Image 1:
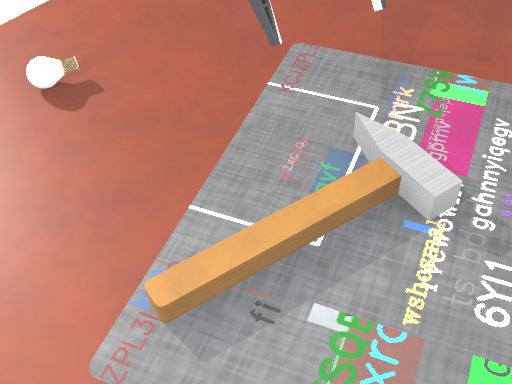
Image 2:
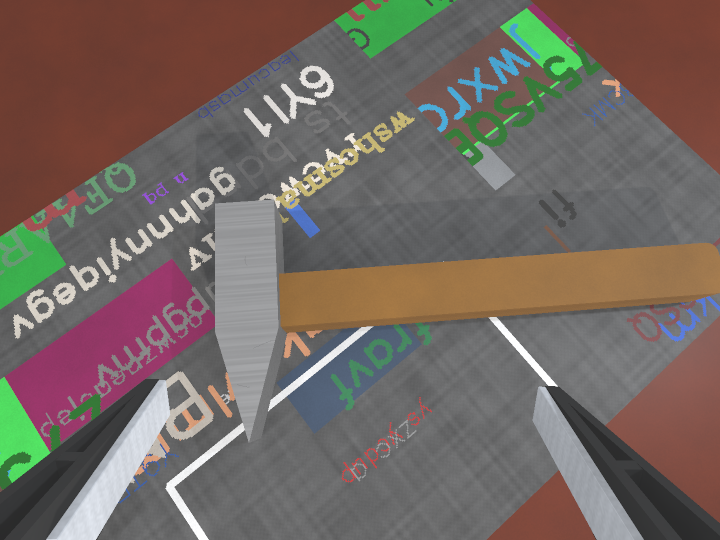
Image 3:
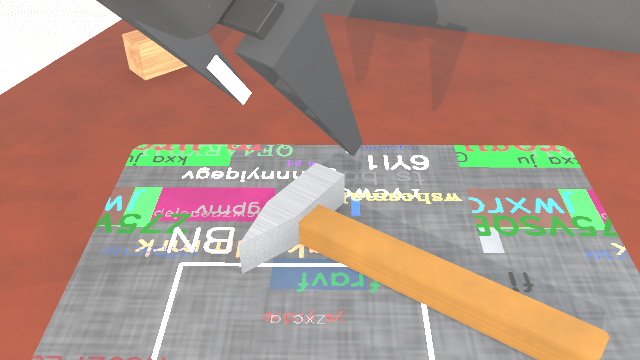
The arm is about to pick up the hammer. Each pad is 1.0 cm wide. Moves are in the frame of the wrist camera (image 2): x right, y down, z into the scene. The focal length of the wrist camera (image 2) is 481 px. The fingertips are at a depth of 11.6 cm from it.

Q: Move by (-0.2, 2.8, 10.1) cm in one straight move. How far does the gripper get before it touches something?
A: All the way

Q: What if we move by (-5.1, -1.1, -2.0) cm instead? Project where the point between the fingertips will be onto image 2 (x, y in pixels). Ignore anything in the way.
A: (94, 369)

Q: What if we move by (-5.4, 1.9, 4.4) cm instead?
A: (190, 420)

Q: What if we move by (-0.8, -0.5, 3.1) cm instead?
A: (327, 356)
